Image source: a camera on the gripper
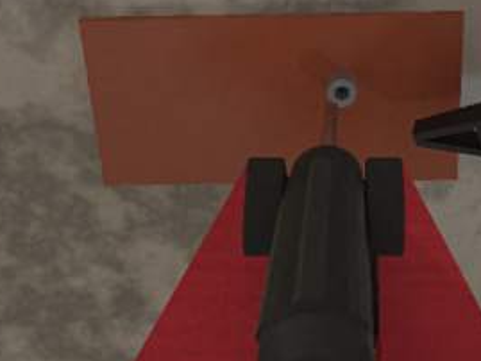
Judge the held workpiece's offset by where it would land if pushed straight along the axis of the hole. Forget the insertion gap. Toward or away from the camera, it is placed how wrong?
Too much toward the camera
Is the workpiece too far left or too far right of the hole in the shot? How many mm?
Left, 2 mm
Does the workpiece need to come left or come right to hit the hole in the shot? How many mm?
Right, 2 mm
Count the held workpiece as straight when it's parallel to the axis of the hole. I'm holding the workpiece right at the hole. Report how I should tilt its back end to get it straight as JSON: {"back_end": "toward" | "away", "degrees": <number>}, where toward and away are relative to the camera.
{"back_end": "away", "degrees": 6}
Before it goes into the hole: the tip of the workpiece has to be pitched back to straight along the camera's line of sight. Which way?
Toward the lens
